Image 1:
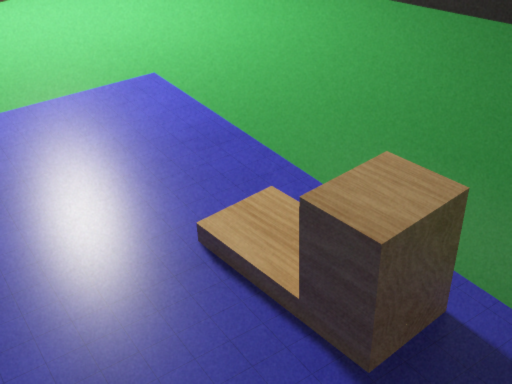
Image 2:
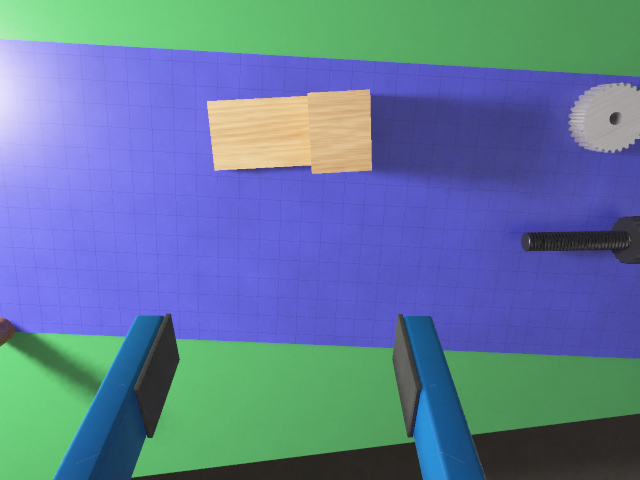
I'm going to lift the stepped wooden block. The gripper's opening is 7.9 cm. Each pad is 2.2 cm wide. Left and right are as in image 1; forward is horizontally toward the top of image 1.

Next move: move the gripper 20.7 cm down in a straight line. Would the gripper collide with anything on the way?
No
